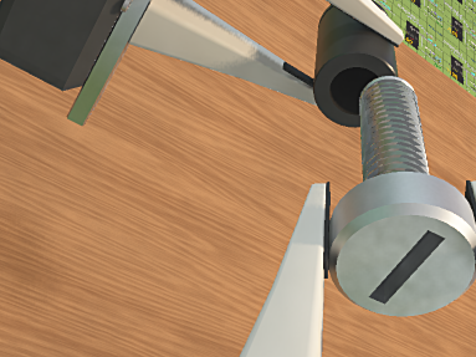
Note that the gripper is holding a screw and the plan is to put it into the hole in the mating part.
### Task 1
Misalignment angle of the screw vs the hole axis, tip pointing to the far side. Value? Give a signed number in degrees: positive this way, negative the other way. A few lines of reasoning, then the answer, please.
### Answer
Tip at (388, 100)
50 mm back along its center line: (399, 214)
If it were straight, that would be at (399, 214)
The difference has a component of 0.0 px to the near side
At about 3.59 px/mm, that's 0.0 / 3.59 = 0.0 mm
Its back end leans asin(0.0 / 50) = 0° that way
Final answer: 0

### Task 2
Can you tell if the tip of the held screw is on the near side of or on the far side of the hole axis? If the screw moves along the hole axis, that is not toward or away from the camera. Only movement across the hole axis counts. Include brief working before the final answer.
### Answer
Tip at (388, 100), hole at (356, 91)
Gap along the axis ≈ 15.7 mm
Pushed straight in, it lands at (385, 73)
Its miss has a component of 15.8 px to the near side
Scale that way ≈ 2.99 px/mm
Offset = 15.8 / 2.99 = 5.3 mm
Final answer: near side

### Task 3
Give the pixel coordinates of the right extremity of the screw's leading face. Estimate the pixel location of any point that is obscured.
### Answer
(414, 98)

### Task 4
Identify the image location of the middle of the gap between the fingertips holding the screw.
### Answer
(397, 188)

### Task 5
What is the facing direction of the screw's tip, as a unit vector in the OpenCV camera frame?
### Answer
[-0.01, -0.58, 0.81]

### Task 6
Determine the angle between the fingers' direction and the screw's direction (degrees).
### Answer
0°

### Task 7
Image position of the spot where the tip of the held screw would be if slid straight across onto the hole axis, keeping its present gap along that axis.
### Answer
(357, 118)
